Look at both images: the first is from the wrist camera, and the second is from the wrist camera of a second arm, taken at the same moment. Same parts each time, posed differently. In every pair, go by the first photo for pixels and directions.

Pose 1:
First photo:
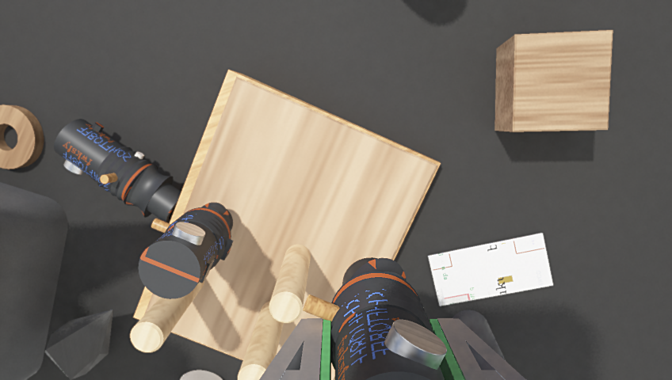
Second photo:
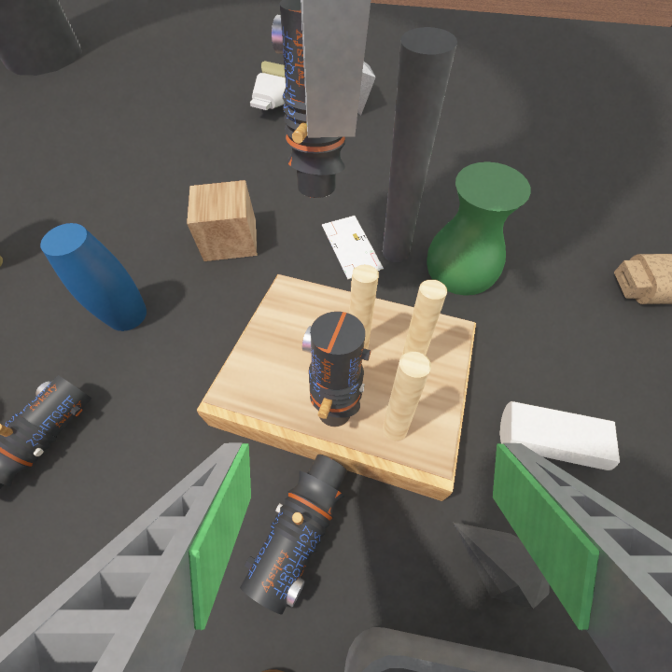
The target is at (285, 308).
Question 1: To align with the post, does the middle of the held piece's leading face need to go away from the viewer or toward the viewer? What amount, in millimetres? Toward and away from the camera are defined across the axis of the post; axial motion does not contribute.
away, 19.1 mm
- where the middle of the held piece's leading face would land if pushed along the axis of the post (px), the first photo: (365, 255)
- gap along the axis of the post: 22.8 mm

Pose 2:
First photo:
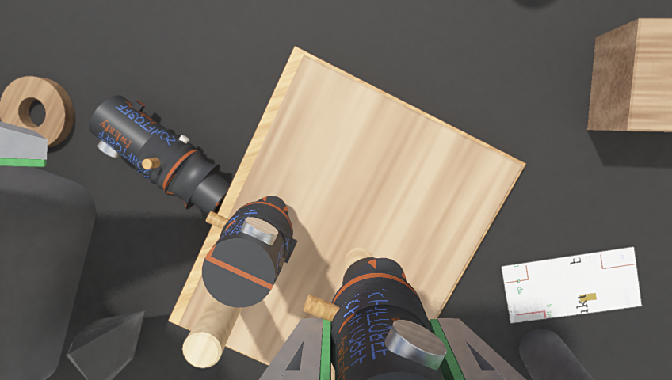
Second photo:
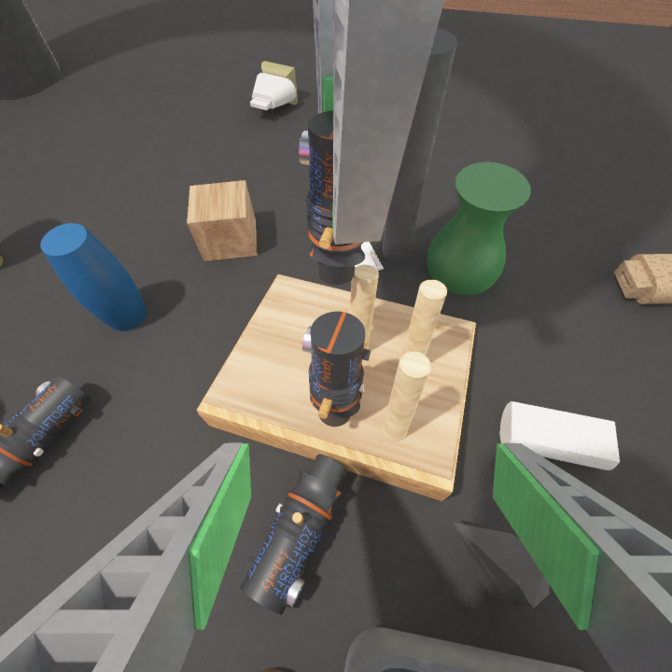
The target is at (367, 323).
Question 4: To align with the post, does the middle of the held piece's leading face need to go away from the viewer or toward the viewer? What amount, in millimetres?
away, 11.8 mm
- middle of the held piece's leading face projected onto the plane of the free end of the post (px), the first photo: (370, 282)
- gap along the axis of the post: 0.8 mm

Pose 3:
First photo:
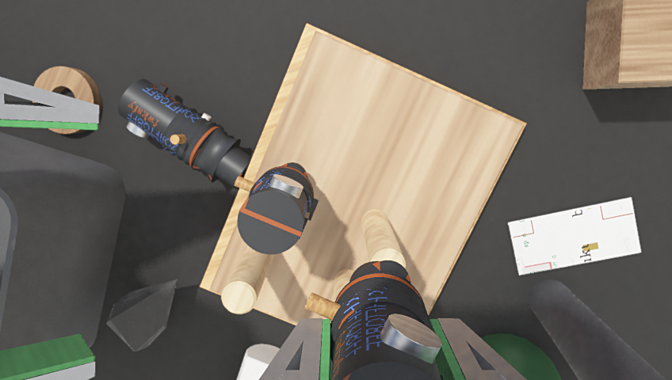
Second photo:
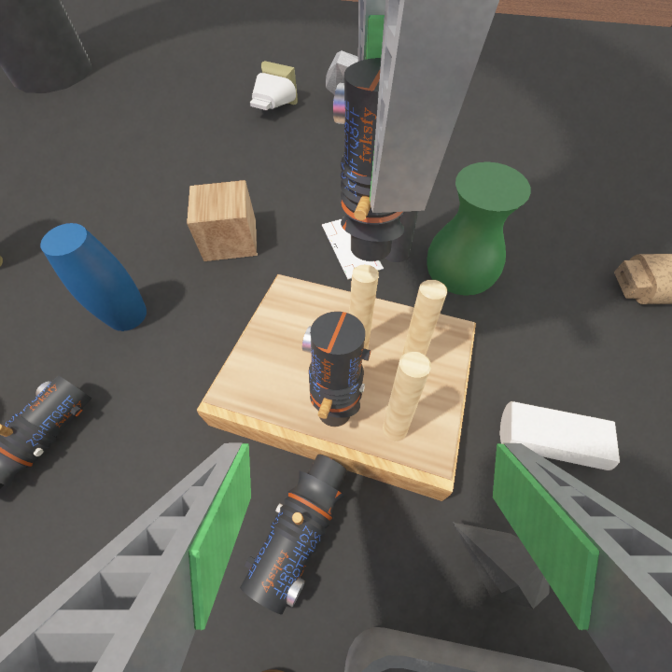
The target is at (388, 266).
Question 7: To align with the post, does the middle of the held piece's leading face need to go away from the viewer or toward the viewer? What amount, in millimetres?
away, 1.4 mm
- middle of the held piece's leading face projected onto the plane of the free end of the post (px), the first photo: (371, 265)
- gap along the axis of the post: 16.4 mm
